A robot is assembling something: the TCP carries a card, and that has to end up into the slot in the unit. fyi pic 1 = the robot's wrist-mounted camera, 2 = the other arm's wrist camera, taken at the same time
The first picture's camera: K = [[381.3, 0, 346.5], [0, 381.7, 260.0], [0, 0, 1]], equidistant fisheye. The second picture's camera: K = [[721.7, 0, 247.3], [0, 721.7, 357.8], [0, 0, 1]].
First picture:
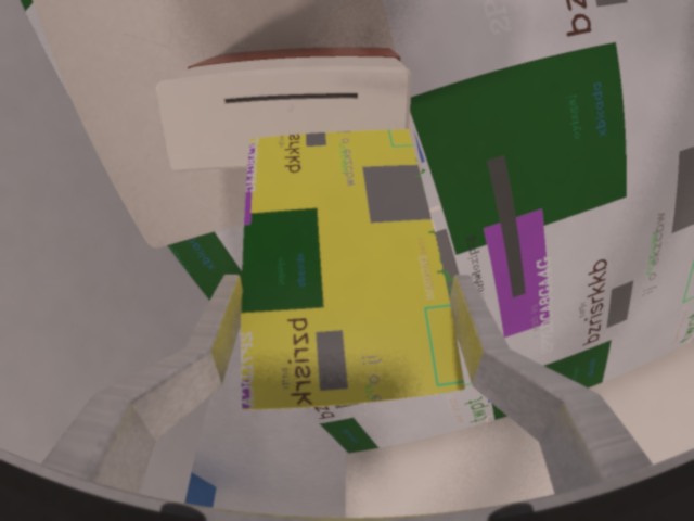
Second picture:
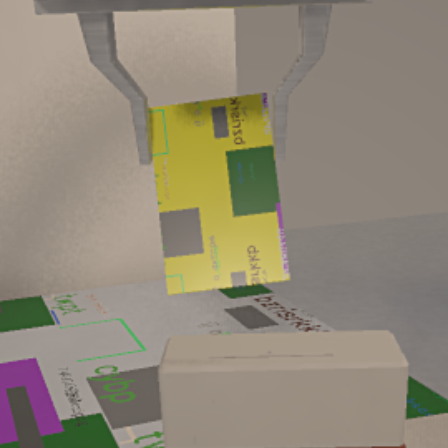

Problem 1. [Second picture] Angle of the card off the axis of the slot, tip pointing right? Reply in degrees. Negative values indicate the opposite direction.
5
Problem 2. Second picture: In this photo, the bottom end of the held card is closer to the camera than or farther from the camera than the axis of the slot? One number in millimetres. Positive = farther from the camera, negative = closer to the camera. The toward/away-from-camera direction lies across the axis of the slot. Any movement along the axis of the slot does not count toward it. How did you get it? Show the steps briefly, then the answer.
The second picture: tip at [228, 287], slot at [270, 355]
The first picture: tip at [329, 132], slot at [289, 97]
Let g be the gap along the axis, d the offset away from the second picture's camera, and s the offset to the right in the second picture
s ≈ -17.5 mm
In the second picture it looks 30.2 mm out along the axis: 0.93 g + 0.37 d + 0.01 s = 30.2
In the first picture it looks 2.6 mm out along the axis: 0.25 g + 0.78 d + 0.57 s = 2.6
Solving: g = 30.1 mm, d = 6.5 mm
So: 6.5
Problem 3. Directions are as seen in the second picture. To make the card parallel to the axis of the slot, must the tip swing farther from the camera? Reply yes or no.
Yes
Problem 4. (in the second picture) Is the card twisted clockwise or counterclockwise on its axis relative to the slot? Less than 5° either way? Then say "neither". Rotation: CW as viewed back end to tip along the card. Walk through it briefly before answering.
Across its tip, its midline runs from [171, 294] to [286, 280]
Matched to the slot, that would run from [171, 294] to [286, 280]
So it's rolled about 0°
So: neither
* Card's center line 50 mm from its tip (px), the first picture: [342, 266]
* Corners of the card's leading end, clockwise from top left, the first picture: [254, 137], [404, 128], [404, 130], [254, 139]
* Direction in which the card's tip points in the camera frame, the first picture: [-0.09, -0.89, 0.44]
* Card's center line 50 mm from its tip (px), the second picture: [215, 177]
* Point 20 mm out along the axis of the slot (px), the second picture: [269, 313]
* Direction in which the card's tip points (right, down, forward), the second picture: [0.12, 0.99, -0.09]
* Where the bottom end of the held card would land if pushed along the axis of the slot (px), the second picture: [231, 351]
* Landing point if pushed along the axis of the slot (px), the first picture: [333, 110]
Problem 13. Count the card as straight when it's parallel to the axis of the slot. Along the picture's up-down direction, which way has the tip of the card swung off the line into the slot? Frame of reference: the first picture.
Upward
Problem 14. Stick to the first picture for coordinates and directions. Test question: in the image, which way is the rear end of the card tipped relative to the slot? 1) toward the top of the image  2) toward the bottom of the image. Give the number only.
2
